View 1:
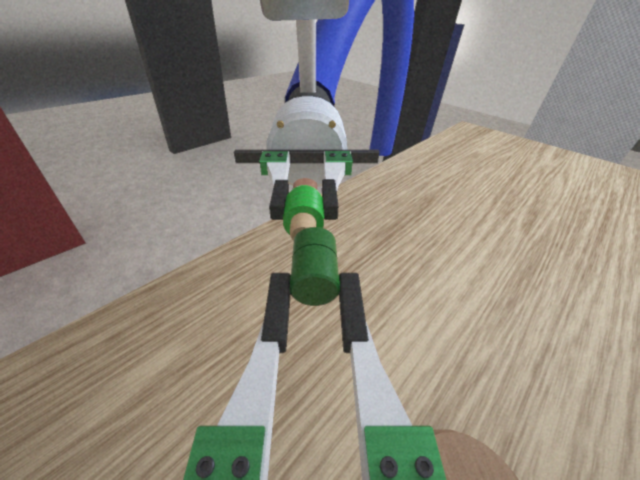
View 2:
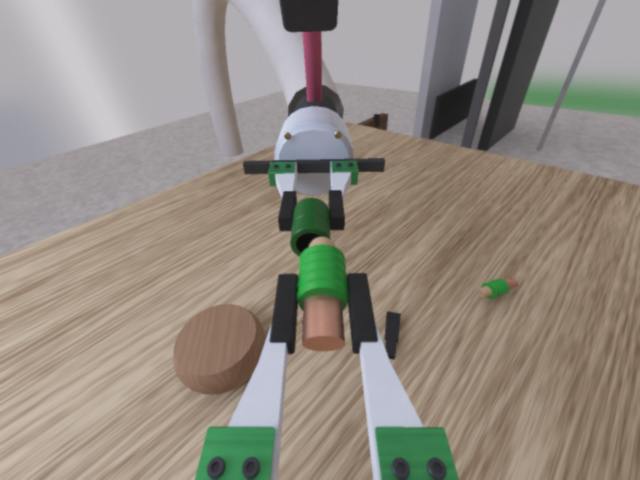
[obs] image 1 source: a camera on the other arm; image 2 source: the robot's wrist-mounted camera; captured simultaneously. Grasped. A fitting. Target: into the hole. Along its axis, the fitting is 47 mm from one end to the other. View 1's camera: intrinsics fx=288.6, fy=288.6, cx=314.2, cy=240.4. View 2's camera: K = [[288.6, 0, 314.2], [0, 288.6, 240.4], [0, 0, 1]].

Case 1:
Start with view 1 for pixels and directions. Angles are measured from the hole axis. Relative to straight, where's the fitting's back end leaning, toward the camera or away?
It's leaning away from the camera.

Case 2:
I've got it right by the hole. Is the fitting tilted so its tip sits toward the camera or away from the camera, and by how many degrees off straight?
Tip toward the camera, 3°

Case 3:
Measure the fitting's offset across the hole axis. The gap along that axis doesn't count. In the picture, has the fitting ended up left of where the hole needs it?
Yes

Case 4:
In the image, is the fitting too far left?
Yes

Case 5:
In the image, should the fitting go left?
No

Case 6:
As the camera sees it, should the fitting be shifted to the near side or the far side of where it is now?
the far side
